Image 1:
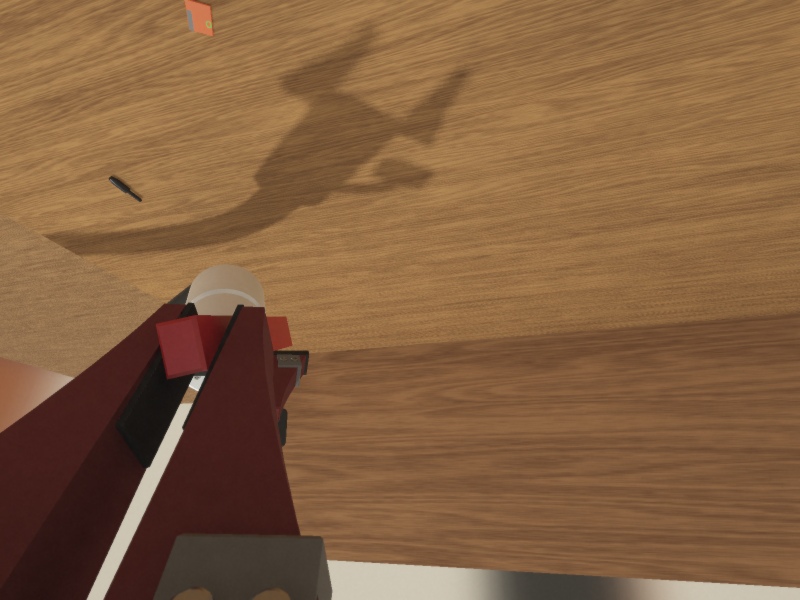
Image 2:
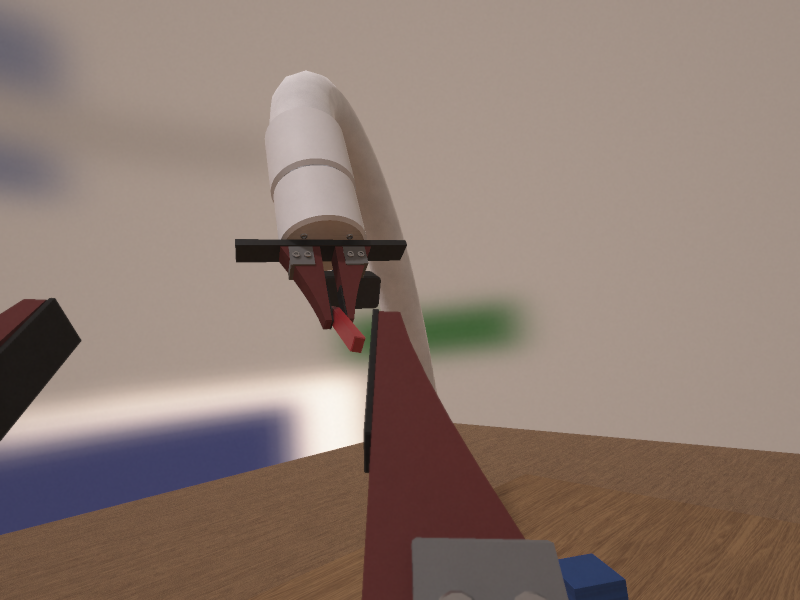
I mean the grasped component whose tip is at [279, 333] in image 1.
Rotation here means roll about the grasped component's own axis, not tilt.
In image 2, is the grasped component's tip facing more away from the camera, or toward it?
toward

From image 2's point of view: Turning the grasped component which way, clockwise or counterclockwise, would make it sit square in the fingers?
counterclockwise

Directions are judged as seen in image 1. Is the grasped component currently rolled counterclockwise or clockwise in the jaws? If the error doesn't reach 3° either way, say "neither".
counterclockwise
